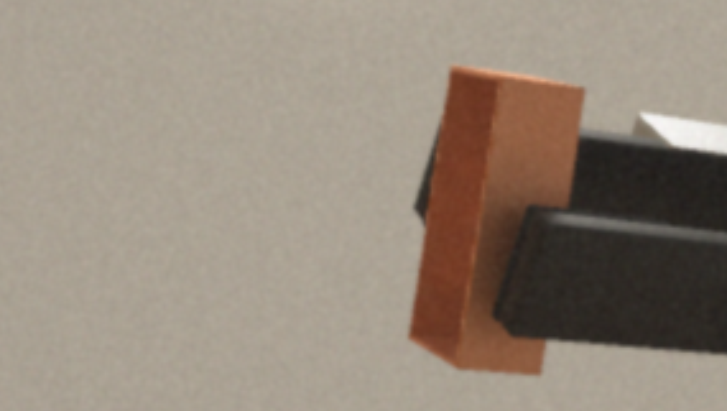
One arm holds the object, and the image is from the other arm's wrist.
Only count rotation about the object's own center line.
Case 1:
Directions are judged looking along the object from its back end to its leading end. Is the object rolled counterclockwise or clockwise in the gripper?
clockwise
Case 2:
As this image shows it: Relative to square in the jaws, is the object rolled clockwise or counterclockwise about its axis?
counterclockwise
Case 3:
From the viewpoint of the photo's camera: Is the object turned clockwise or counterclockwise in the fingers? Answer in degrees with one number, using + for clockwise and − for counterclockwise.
-18
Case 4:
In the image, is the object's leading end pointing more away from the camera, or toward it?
toward
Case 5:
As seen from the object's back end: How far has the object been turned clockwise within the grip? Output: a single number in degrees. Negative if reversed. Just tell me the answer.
18
